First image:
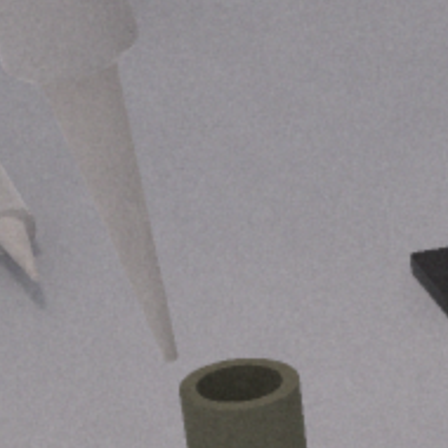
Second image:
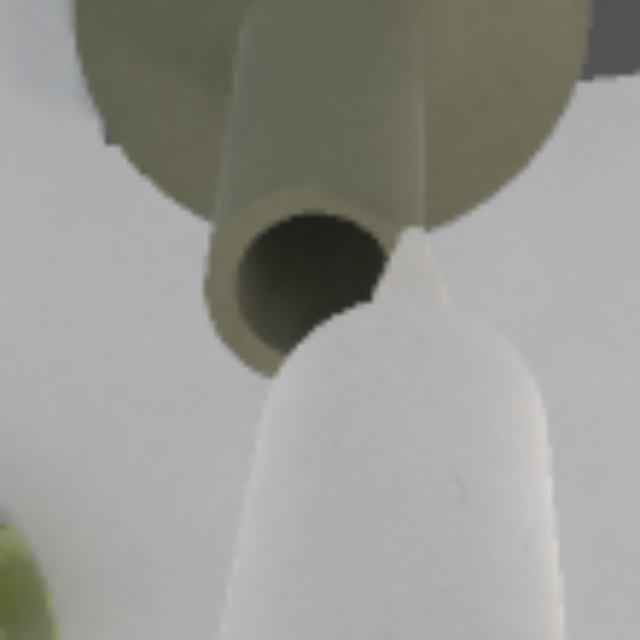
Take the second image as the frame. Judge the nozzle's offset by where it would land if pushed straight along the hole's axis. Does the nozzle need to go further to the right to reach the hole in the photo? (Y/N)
N
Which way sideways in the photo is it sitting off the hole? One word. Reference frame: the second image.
right
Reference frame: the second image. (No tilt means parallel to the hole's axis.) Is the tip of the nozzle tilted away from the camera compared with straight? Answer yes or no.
yes
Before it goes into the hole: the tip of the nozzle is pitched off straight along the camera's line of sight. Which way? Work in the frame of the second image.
Away from the lens
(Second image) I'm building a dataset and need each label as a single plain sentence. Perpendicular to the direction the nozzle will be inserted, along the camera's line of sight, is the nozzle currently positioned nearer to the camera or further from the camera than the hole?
It is positioned nearer to the camera.
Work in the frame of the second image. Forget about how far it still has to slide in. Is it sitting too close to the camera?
Yes
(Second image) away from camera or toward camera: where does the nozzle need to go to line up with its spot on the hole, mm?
away from camera, 5 mm
